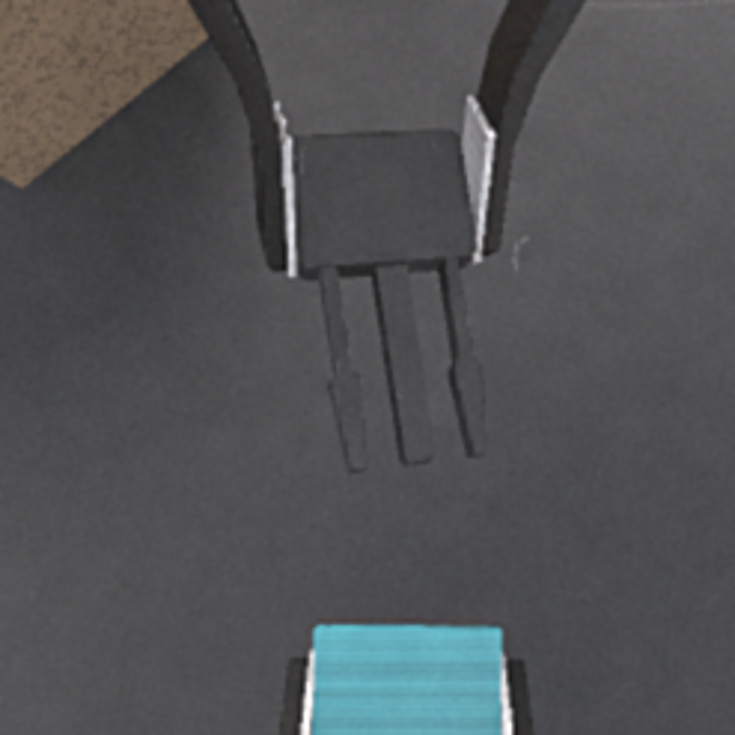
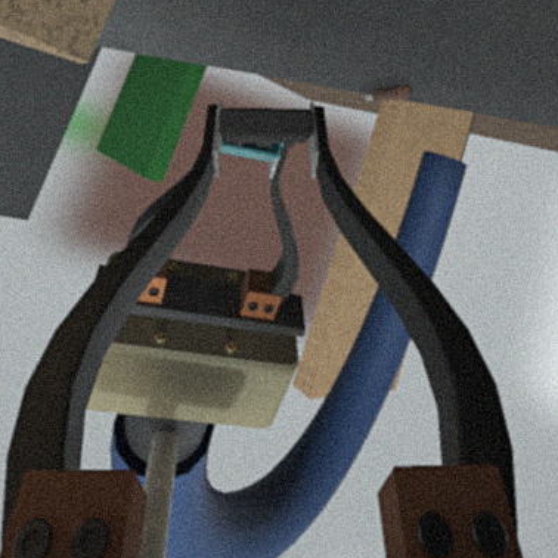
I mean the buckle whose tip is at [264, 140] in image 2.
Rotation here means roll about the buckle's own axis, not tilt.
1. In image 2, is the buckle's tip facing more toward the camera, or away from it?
Away
